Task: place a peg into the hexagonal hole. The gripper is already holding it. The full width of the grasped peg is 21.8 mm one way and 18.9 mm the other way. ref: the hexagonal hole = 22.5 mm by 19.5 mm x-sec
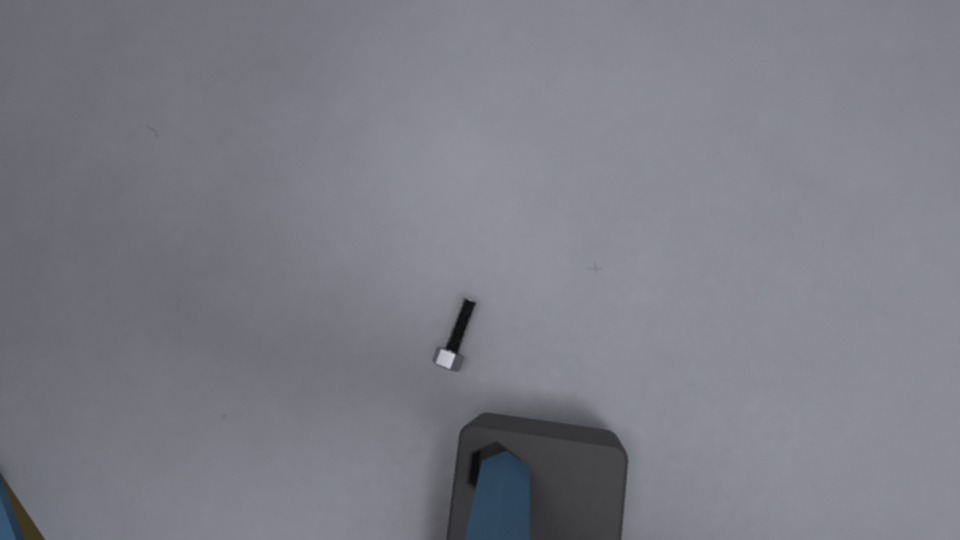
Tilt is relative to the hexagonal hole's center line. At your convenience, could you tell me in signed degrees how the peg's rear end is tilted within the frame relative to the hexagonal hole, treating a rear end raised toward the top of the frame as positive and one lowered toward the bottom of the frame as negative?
-10°
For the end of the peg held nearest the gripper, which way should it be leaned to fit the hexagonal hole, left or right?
left
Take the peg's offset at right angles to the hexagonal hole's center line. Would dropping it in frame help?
No
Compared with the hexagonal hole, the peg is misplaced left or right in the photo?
Right
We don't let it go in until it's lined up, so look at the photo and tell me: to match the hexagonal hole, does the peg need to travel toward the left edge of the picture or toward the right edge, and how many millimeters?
Toward the left edge, 4.4 mm
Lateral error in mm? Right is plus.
4.4 mm
